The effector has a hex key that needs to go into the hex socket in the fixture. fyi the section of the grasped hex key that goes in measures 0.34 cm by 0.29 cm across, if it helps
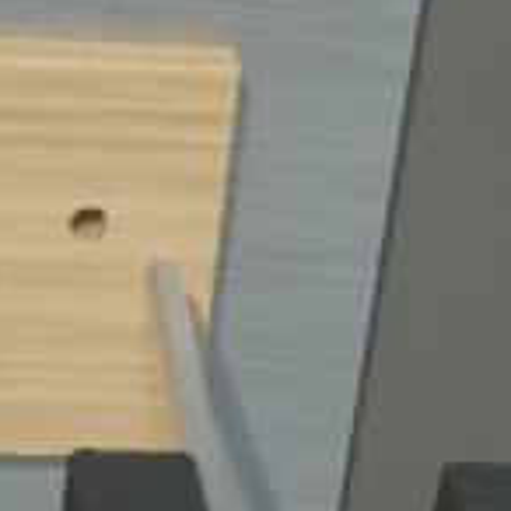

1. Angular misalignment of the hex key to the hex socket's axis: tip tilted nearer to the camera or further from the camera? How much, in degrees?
0°

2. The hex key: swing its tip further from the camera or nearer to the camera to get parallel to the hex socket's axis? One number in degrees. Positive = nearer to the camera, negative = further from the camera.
0

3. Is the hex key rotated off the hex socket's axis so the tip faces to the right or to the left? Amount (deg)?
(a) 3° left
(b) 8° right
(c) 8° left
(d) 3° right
d

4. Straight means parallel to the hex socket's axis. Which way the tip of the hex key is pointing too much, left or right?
It points too much to the right.

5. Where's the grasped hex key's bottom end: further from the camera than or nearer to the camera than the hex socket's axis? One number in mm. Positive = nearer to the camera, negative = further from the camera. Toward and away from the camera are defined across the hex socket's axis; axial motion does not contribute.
-2

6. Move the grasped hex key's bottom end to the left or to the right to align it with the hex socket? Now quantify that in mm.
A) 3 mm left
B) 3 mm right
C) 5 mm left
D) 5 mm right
C

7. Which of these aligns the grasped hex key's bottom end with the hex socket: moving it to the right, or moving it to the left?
Left
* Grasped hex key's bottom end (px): (162,273)
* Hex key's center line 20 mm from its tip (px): (185,386)
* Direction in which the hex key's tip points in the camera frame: [-0.07, -0.45, 0.89]
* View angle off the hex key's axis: 30°
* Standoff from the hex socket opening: 9 mm
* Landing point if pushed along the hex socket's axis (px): (148,230)
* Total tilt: 3°
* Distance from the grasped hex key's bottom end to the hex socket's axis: 6 mm
